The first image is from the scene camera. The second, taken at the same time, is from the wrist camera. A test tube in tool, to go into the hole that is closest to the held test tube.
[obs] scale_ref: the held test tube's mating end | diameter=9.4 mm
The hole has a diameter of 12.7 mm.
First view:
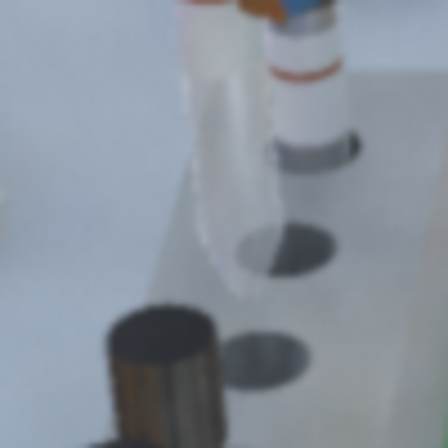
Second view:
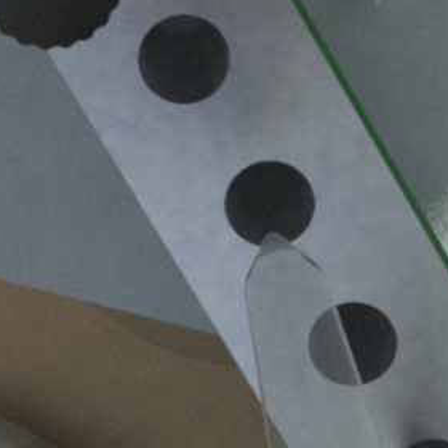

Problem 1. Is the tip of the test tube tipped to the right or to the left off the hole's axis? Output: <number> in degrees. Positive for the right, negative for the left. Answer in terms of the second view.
0.8

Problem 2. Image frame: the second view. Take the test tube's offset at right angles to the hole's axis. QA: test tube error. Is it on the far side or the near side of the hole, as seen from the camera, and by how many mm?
Near side, 0.8 mm

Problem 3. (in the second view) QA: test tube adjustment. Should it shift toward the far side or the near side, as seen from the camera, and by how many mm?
Far side, 0.8 mm

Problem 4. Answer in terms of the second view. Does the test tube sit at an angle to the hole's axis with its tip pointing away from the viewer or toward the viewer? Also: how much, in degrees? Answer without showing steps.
away, 0.9°
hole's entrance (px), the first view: (258, 361)
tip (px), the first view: (248, 296)
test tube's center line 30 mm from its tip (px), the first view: (224, 72)
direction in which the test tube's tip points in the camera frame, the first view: [0.07, 0.88, 0.47]
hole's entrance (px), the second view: (269, 204)
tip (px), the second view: (273, 240)
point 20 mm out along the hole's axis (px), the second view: (302, 316)
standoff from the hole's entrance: 8.5 mm
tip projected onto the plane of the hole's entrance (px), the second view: (262, 200)
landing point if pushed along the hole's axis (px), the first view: (254, 356)
